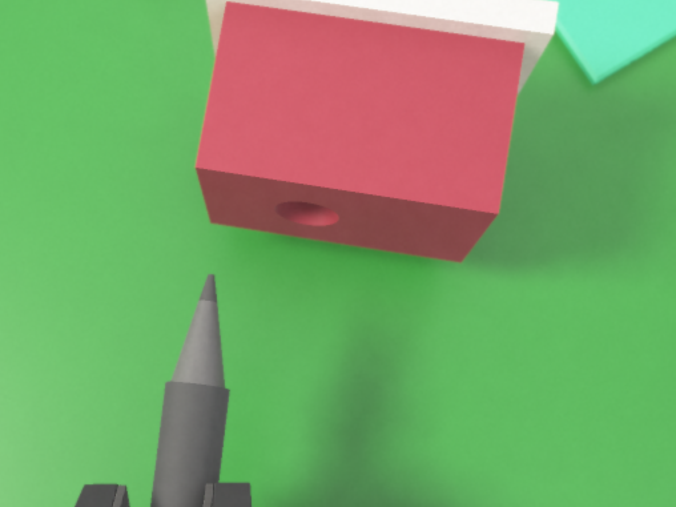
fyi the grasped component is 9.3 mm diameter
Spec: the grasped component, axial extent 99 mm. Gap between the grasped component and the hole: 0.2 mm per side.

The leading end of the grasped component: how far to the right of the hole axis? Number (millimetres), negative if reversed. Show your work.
Leading end at [211, 274], hole at [306, 213]
Gap along the axis ≈ 12.7 mm
Pushed straight in, it lands at [226, 190]
Its miss has a component of 82.7 px to the left
Scale that way ≈ 6.79 px/mm
Offset = 82.7 / 6.79 = 12.2 mm
Final answer: -12.2
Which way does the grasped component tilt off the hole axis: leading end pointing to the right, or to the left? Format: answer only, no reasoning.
left
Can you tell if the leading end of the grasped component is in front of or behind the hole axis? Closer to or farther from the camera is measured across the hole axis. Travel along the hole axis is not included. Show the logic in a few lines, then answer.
Leading end at [211, 274], hole at [306, 213]
Gap along the axis ≈ 12.7 mm
Pushed straight in, it lands at [226, 190]
Its miss has a component of 9.1 px toward the viewer
Scale that way ≈ 2.31 px/mm
Offset = 9.1 / 2.31 = 3.9 mm
Final answer: in front
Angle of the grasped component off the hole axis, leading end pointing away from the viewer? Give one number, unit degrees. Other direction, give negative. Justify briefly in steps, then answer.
If it were straight, the grasped component would be seen about 76° from end-on
It's seen about 79° from end-on
Its back end leans 79 - 76 = 3° away from the viewer, so its leading end points toward the viewer
Final answer: -3
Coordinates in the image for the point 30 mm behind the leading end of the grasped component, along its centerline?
[186, 482]
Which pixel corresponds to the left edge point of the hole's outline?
[274, 208]
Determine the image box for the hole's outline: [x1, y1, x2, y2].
[274, 201, 338, 225]
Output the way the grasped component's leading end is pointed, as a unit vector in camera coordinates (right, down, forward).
[0.12, -0.99, 0.04]
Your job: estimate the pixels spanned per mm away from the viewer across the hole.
2.3
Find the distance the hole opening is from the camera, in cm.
12.9 cm
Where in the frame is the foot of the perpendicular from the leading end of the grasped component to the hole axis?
[292, 295]
